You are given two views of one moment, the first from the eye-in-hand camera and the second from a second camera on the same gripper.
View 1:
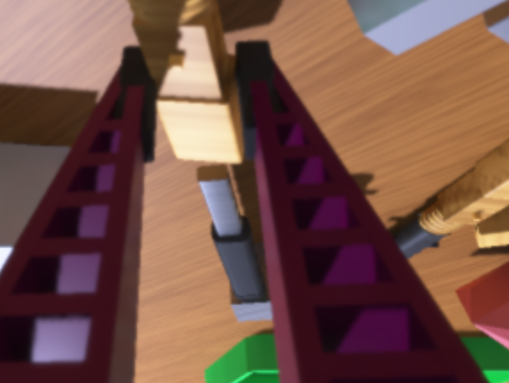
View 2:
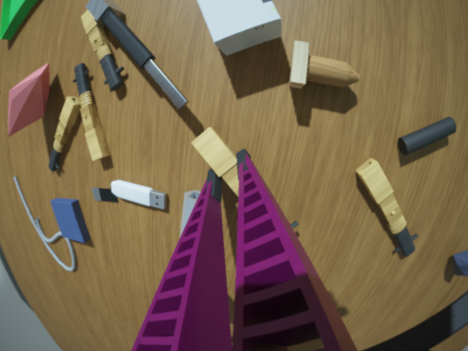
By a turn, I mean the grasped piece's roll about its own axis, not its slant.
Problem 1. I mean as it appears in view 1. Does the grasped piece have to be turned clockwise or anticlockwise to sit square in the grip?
anticlockwise
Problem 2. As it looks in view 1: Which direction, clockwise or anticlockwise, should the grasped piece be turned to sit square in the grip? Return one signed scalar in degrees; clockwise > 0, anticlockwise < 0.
-10
